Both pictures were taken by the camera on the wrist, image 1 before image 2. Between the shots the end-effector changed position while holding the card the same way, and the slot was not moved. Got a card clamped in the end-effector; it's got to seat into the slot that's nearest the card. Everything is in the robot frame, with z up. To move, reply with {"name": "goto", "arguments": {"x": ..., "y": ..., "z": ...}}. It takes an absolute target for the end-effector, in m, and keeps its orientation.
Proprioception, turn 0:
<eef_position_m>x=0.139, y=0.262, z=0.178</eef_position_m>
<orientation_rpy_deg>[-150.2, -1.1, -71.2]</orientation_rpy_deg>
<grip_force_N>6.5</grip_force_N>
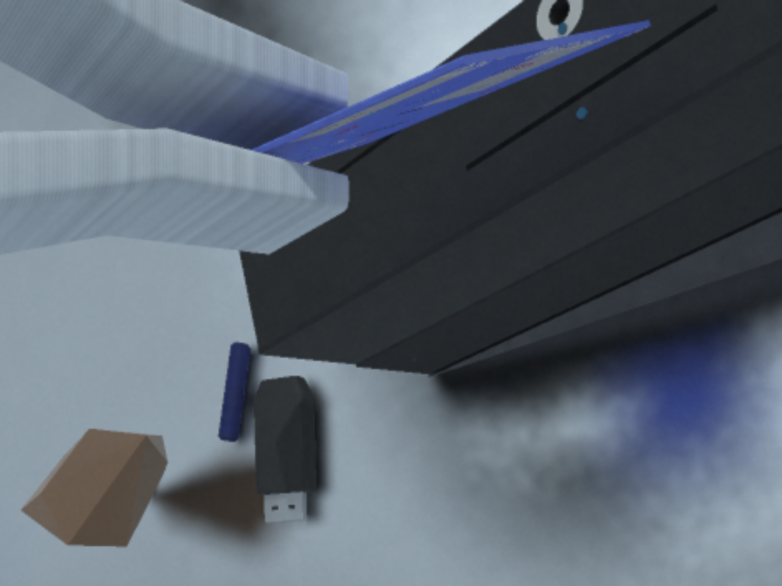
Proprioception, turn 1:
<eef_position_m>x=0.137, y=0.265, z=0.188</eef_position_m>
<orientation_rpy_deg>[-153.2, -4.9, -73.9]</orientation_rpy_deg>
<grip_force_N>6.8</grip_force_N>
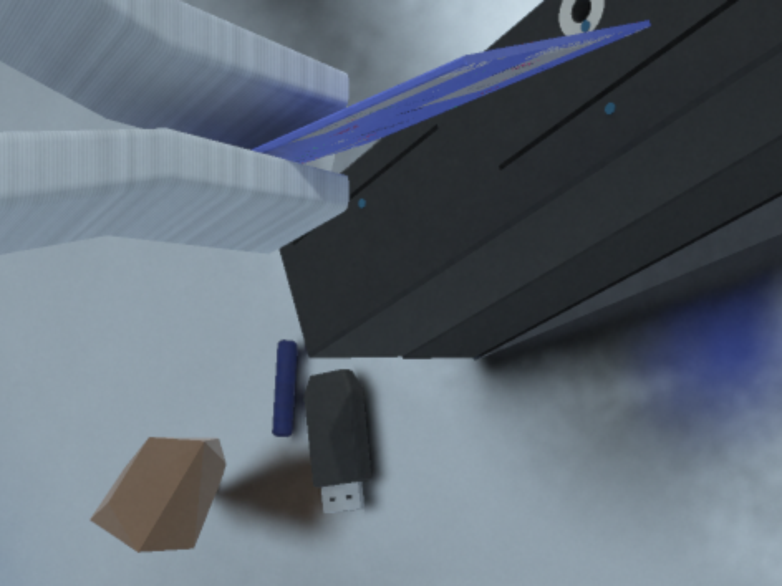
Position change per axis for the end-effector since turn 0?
x=-0.002, y=0.003, z=0.010
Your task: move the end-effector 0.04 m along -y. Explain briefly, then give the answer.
Now at x=0.137, y=0.265, z=0.188
Move by x=0.000, y=-0.040, z=0.000
x: 0.137 + 0.000 = 0.137
y: 0.265 - 0.040 = 0.225
z: 0.188 + 0.000 = 0.188
Answer: {"name": "goto", "arguments": {"x": 0.137, "y": 0.225, "z": 0.188}}
